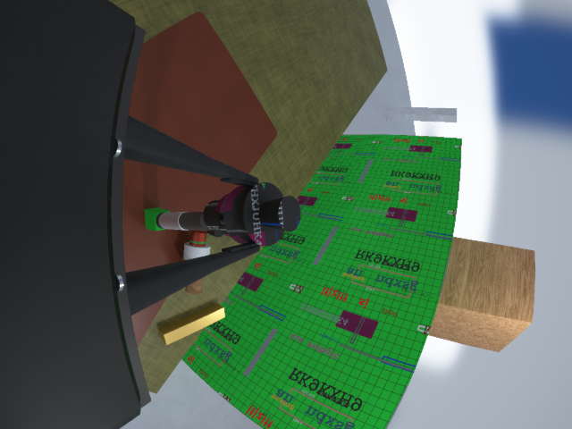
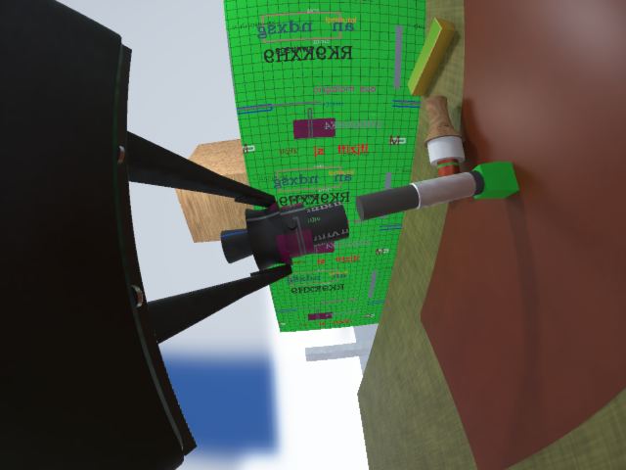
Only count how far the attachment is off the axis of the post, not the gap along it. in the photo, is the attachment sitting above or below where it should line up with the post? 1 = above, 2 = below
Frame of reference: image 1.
1
